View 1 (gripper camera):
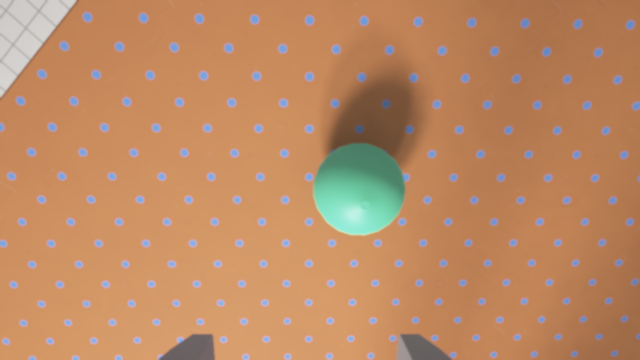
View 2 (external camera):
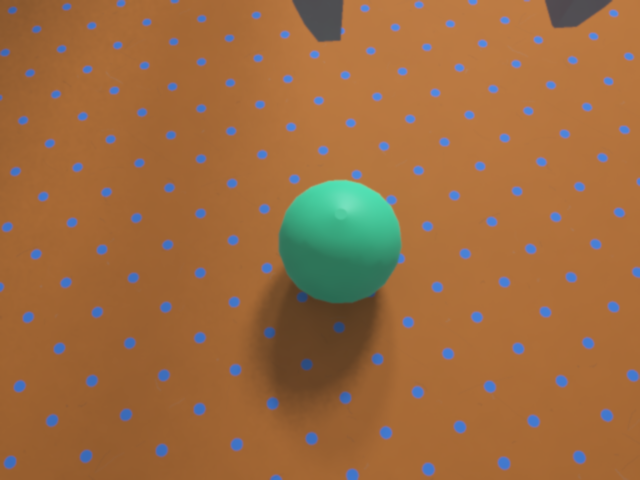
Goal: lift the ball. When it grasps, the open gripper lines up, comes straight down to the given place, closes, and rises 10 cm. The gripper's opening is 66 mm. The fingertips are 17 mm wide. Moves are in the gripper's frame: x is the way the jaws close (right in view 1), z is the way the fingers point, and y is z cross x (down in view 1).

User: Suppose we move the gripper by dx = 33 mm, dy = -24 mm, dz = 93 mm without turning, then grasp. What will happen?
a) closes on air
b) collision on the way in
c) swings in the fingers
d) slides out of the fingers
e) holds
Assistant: d
